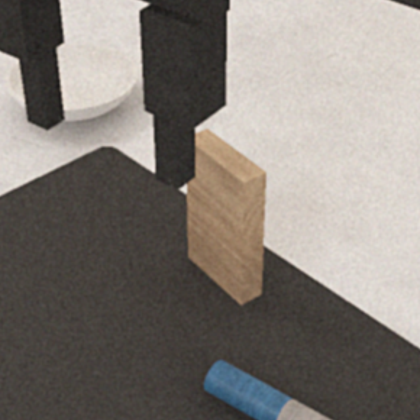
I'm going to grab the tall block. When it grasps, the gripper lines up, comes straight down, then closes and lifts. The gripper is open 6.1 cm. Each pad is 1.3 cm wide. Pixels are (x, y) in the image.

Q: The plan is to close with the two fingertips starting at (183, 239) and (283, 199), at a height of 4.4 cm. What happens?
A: It's held firmly, and lifts cleanly.
